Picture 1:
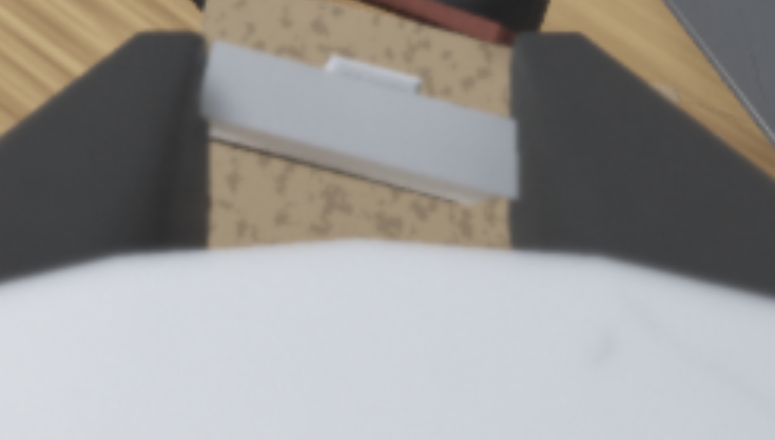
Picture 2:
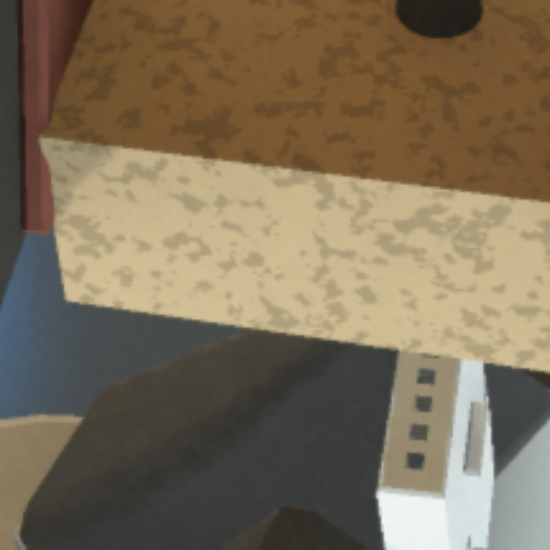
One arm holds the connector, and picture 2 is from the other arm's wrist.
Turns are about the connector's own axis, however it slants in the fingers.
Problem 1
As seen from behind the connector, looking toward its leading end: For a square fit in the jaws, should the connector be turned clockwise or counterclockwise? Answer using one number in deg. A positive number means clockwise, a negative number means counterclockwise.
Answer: -14
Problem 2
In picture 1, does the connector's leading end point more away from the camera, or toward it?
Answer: away
